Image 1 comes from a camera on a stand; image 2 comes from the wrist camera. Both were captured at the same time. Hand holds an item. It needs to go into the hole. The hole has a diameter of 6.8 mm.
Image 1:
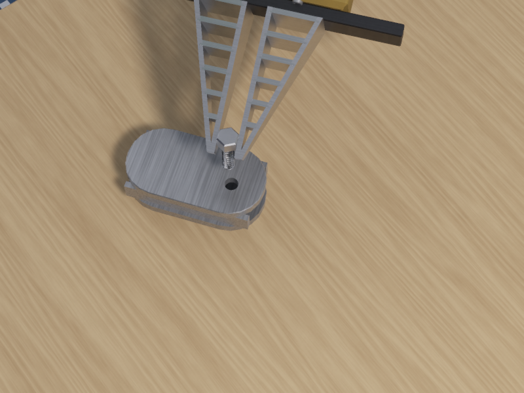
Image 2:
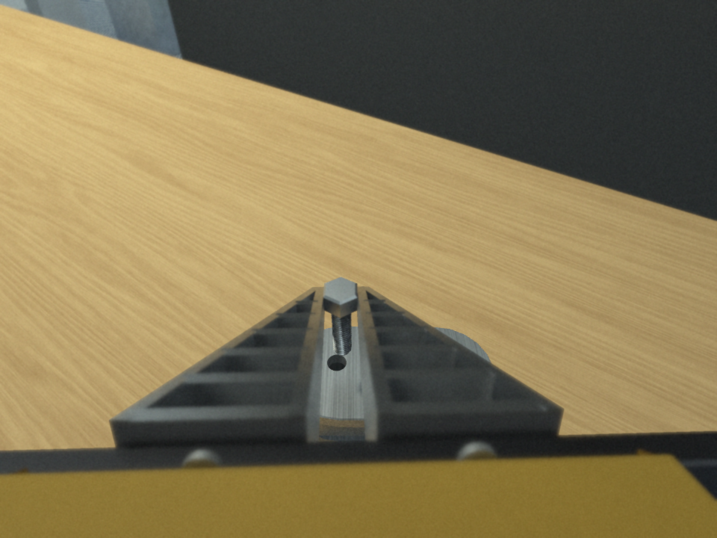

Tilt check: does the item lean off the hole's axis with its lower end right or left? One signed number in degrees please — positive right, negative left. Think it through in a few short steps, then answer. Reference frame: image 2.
Lower end at [342, 348]
20 mm back along its center line: [341, 306]
If it were straight, that would be at [341, 306]
The difference has a component of 0.6 px left
At about 3.48 px/mm, that's 0.6 / 3.48 = 0.2 mm
Its upper end leans asin(0.2 / 20) = 1° that way, so its lower end points right
Final answer: +1
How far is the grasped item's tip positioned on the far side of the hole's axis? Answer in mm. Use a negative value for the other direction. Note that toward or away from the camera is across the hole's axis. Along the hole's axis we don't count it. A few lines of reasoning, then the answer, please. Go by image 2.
Image 2: lower end at [342, 348], hole at [336, 362]
Image 1: lower end at [228, 164], hole at [231, 183]
Let g be the gap along the axis, d the offset away from image 2's camera, and s the offset to the right in image 2
s ≈ 2.0 mm
In image 2 it looks 4.4 mm out along the axis: 0.57 g + 0.82 d - 0.01 s = 4.4
In image 1 it looks 9.2 mm out along the axis: 0.45 g - 0.85 d + 0.26 s = 9.2
Solving: g = 12.7 mm, d = -3.5 mm
Final answer: -3.5
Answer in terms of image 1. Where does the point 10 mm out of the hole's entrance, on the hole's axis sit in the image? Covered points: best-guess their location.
[230, 174]
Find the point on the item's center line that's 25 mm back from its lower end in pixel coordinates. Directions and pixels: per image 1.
[227, 138]
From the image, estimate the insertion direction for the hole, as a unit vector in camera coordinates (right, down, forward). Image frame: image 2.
[-0.01, 0.73, 0.68]
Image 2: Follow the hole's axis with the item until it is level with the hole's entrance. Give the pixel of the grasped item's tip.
[342, 370]
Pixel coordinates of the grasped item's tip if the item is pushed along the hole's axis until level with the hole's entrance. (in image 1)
[229, 176]
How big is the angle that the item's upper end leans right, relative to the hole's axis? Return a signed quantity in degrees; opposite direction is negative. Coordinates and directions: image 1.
+1
